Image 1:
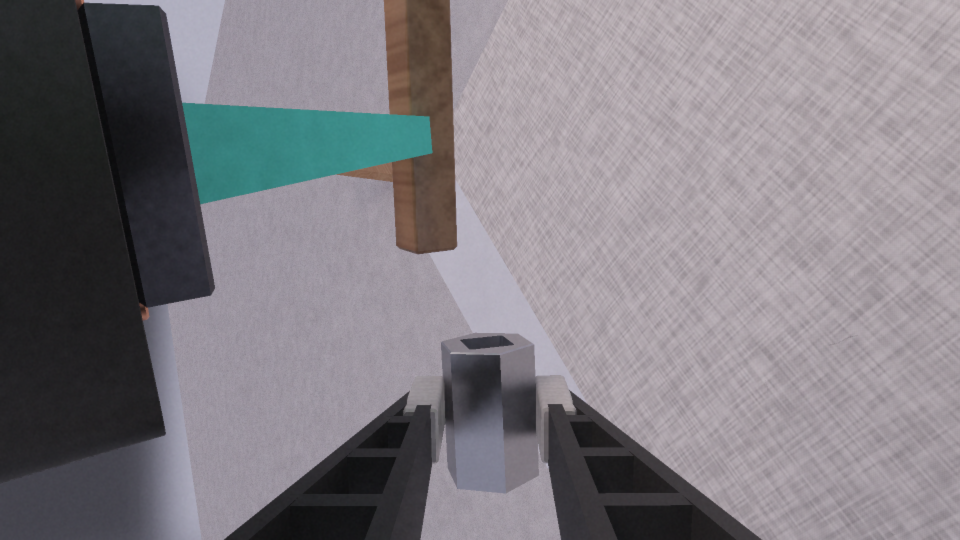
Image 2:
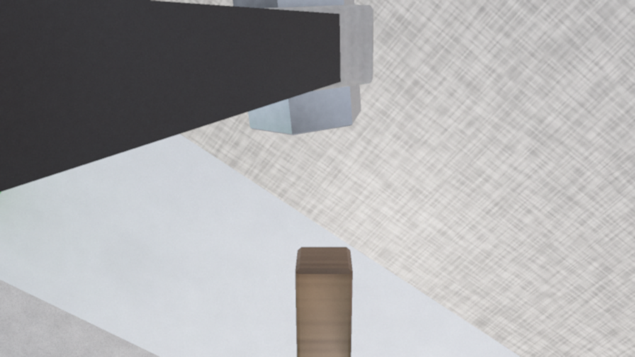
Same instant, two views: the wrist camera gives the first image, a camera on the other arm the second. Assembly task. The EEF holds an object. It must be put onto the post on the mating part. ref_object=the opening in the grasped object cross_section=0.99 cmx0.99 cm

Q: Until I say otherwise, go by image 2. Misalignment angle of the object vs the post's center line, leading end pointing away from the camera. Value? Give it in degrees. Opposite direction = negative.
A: 1.5
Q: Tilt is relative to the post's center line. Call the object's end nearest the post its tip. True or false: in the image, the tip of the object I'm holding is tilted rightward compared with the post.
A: True
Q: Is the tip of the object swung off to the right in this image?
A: Yes.
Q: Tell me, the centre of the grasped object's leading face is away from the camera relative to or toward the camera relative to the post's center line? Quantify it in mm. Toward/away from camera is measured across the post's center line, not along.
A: away, 12.1 mm
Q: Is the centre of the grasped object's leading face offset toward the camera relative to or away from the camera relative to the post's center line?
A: away
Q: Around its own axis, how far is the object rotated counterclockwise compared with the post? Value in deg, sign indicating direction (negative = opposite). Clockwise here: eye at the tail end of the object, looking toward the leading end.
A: 18.0
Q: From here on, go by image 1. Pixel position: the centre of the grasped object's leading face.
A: (486, 342)
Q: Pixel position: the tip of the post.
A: (426, 249)
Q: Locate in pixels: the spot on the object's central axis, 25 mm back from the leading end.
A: (491, 453)
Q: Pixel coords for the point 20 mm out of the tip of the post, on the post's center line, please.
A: (430, 343)
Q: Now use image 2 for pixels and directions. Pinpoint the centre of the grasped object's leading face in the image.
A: (307, 120)
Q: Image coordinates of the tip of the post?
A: (323, 257)
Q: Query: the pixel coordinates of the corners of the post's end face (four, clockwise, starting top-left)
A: (301, 246), (346, 246), (348, 268), (299, 268)
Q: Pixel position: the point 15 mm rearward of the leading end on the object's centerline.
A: (298, 34)
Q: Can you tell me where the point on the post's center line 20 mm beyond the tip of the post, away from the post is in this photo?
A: (323, 143)
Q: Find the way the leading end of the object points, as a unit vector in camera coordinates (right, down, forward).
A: [0.09, 0.94, 0.34]
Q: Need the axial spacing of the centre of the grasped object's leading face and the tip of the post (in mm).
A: 21.2 mm
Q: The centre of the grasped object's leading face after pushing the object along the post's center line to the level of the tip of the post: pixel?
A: (308, 229)
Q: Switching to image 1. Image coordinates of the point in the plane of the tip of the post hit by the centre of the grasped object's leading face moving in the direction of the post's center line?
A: (484, 245)
